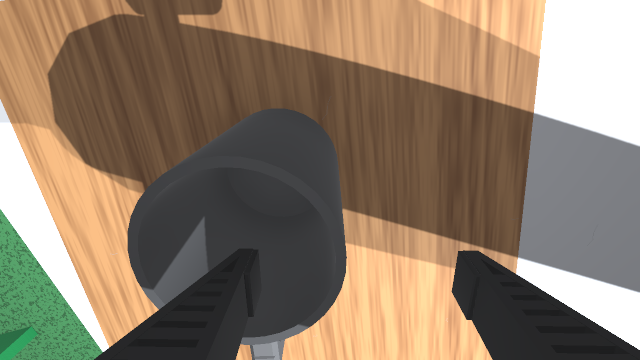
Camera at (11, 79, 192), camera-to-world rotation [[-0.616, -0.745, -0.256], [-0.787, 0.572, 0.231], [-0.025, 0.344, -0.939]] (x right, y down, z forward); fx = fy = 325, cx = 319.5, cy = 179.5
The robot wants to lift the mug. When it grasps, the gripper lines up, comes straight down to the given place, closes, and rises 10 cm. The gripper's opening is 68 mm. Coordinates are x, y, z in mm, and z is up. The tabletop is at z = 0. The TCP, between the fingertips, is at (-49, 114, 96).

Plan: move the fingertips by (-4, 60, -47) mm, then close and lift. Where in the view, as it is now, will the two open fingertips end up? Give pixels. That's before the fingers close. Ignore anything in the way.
(199, 279) and (326, 280)

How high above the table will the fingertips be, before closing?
49 mm

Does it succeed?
Yes

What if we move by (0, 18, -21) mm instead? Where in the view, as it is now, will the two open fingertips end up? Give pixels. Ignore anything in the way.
(238, 260) and (398, 262)

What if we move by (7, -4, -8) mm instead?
(261, 238) and (446, 239)
